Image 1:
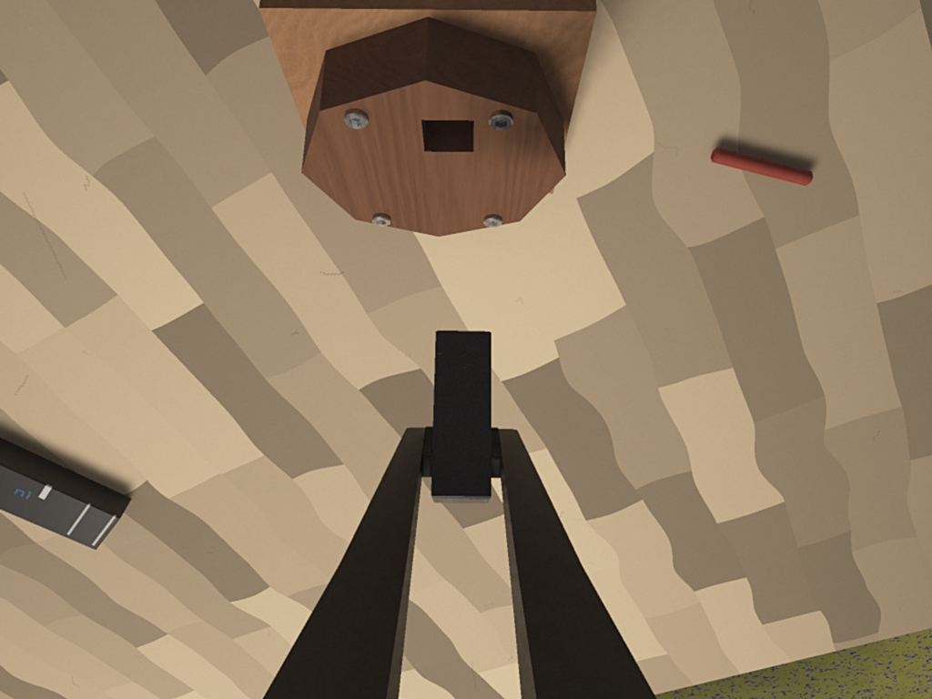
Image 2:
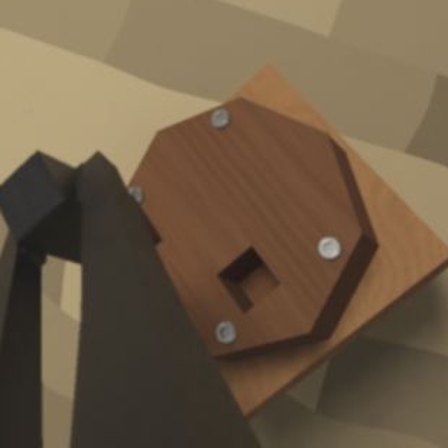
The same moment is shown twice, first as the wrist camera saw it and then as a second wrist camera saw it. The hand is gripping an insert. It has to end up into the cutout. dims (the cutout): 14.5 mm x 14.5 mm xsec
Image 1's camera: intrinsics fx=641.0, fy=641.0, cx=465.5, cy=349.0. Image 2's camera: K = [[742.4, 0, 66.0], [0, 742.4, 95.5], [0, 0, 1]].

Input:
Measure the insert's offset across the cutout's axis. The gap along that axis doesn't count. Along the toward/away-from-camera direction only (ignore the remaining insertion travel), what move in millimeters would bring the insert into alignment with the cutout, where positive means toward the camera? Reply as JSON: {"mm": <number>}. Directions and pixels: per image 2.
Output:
{"mm": 8}
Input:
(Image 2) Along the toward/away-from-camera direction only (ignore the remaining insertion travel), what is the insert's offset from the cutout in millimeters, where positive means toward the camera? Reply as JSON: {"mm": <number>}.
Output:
{"mm": -8}
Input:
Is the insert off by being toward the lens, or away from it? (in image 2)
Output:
Away from the lens, 8 mm.
